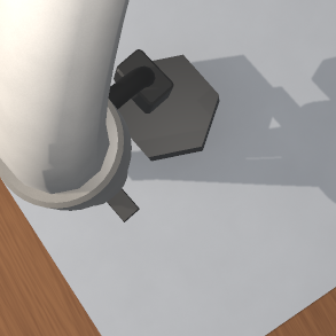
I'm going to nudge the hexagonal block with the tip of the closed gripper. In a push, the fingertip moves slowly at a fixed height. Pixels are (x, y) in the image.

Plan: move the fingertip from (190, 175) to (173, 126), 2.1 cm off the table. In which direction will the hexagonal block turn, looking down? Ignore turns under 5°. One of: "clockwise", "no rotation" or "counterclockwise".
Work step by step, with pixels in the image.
In the image, it goes mostly up.
The center of mass is at (167, 108).
The push's line passes through the center of mass.
Pushing up, through the center of mass, slides it with almost no turn.
Answer: no rotation
